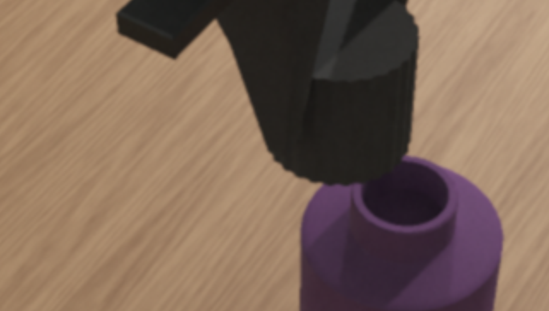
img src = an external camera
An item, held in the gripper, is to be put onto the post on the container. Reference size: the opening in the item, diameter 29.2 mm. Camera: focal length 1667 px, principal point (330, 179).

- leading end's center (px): (337, 135)
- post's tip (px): (404, 193)
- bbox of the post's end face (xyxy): [353, 155, 456, 232]
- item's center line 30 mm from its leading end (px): (341, 36)
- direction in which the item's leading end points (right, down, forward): [-0.03, 0.72, 0.69]
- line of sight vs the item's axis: 48 deg
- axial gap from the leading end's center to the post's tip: 28.6 mm
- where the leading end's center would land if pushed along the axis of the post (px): (334, 215)
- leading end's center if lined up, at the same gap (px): (411, 112)
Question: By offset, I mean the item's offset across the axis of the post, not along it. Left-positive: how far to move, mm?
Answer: -17.3 mm
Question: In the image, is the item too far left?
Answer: Yes
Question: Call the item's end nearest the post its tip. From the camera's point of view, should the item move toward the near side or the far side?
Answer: Toward the far side.
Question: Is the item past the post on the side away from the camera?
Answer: No
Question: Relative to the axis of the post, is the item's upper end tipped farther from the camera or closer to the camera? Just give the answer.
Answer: farther
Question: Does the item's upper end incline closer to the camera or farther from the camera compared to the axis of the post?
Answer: farther
